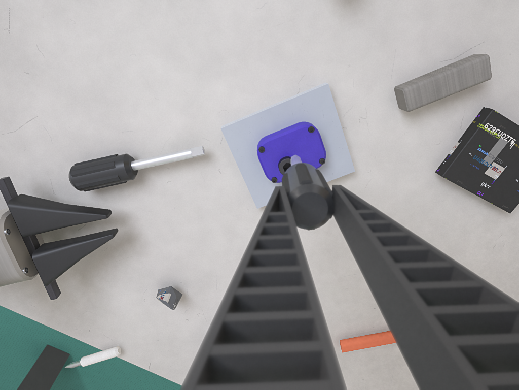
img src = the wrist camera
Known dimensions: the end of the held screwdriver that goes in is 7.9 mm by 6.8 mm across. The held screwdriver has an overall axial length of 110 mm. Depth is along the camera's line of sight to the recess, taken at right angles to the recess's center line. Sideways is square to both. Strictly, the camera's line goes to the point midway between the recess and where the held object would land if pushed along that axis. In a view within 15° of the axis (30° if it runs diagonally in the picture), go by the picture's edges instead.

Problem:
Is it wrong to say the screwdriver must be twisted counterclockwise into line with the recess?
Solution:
No
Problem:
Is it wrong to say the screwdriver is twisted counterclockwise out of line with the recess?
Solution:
Yes
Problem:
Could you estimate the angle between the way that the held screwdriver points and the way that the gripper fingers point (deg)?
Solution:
8
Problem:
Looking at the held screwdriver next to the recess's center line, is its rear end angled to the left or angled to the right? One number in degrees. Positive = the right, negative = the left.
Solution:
-2
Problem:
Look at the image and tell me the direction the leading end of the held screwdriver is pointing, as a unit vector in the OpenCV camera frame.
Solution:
[0.04, -0.30, 0.95]
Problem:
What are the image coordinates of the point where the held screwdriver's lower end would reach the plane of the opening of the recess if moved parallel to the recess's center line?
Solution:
(293,156)
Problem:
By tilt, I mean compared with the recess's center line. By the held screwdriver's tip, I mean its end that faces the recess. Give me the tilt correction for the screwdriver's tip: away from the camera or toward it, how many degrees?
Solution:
Toward the camera, 7°
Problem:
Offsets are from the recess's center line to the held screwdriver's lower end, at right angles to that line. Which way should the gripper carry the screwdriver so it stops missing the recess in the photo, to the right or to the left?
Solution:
It should carry it to the left.
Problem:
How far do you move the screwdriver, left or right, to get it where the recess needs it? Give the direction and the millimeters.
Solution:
7 mm left
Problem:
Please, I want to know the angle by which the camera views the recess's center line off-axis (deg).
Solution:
20
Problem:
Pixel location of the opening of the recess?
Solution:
(288,167)
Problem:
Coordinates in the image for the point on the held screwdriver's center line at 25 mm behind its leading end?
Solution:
(297,166)
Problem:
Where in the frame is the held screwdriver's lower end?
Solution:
(295,159)
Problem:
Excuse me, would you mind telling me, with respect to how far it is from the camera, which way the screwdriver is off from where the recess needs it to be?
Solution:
Too near the camera
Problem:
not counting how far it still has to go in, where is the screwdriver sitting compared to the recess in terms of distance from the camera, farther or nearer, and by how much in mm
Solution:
nearer, 6 mm
